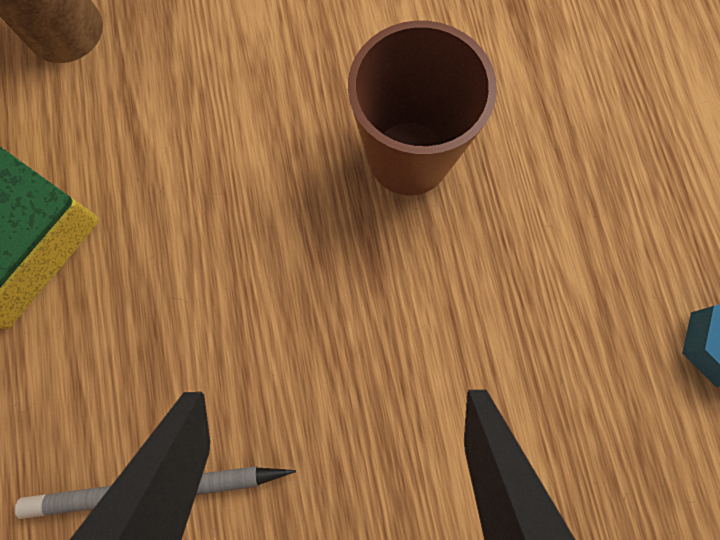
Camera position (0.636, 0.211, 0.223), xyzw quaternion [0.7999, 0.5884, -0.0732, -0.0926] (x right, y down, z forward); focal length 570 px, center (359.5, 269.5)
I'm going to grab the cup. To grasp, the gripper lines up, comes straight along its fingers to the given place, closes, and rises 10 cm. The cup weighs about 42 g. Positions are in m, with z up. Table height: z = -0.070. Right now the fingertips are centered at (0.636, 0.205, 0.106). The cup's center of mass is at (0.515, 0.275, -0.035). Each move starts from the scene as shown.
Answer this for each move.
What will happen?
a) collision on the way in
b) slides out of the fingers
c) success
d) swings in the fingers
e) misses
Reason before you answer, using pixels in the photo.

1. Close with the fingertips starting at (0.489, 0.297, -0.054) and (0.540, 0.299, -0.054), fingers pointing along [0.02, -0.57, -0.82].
Open fingertips: (435, 90) and (470, 173)
Their height above the table: 0.016 m
Way in: clear.
The fingers overlap it by 0.015 m from their tips.
They meet a corner or a slope.
That's too steep for friction to hold.
Answer: b

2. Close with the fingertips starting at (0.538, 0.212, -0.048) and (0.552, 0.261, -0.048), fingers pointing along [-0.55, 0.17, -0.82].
Open fingertips: (307, 214) and (409, 213)
Their height above the table: 0.022 m
Way in: clear.
Between the pads: nothing. They close 0.010 m to the side of it.
Answer: e
